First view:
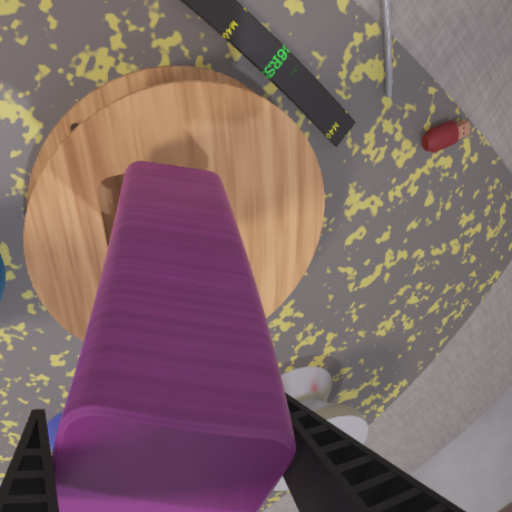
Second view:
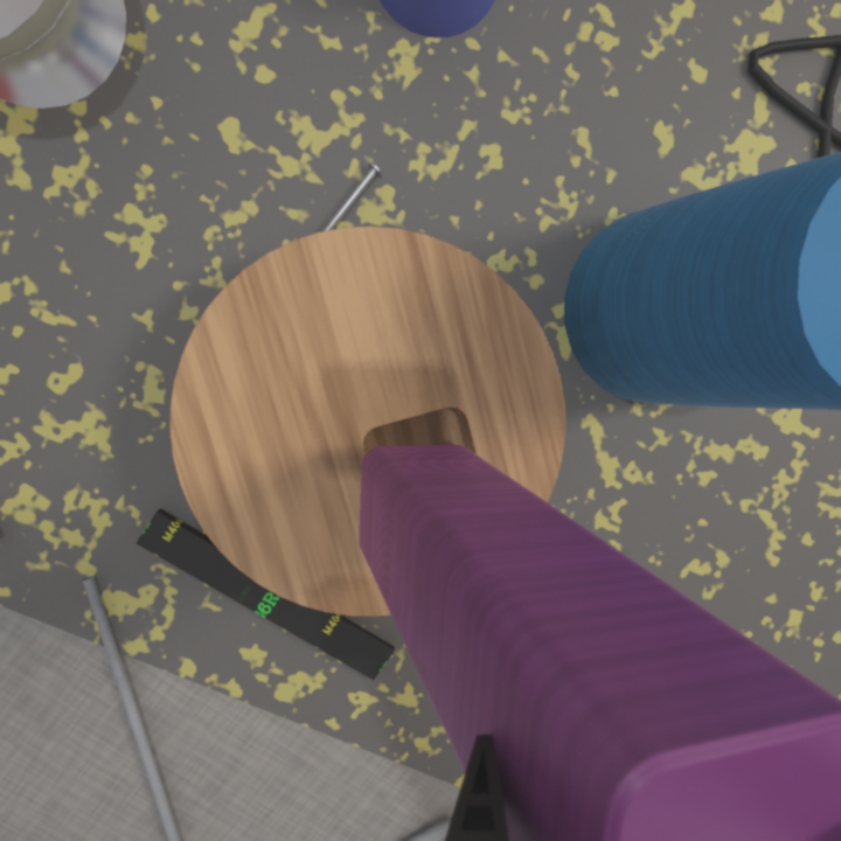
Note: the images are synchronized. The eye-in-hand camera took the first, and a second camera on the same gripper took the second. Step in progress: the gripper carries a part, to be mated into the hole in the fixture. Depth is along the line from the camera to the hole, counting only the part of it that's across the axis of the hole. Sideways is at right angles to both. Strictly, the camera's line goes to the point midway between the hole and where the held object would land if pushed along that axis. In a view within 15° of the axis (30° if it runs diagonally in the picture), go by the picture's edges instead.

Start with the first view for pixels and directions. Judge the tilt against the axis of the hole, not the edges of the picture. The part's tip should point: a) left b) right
a
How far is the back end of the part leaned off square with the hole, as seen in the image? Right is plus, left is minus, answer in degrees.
-8.5°
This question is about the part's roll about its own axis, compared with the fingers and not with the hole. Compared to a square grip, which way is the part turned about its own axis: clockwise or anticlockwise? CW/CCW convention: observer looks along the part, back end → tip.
Clockwise
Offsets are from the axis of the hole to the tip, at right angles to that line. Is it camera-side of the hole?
Yes.
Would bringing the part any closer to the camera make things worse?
Yes
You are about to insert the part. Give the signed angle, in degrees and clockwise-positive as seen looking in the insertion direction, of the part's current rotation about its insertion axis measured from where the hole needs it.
+17.4°
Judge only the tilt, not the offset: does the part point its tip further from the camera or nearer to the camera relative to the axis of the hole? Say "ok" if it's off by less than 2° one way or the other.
Further
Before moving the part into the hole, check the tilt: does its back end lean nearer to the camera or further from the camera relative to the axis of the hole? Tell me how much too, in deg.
Nearer, 9.4°
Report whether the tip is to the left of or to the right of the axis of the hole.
Right
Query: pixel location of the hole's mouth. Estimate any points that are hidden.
[147, 211]
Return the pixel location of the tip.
[167, 212]
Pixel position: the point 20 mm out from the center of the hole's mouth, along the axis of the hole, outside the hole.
[155, 234]
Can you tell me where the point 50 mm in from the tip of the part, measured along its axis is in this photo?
[168, 270]
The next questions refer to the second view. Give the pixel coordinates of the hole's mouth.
[425, 468]
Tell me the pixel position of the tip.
[415, 499]
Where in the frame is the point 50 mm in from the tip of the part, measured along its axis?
[468, 562]
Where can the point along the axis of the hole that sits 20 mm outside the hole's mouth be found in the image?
[430, 481]
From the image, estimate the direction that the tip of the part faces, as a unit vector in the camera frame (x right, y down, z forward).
[-0.29, -0.20, 0.93]
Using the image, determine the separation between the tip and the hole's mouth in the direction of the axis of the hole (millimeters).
15 mm
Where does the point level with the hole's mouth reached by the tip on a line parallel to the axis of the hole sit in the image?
[412, 488]
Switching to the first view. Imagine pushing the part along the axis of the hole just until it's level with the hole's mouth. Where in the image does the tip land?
[160, 195]
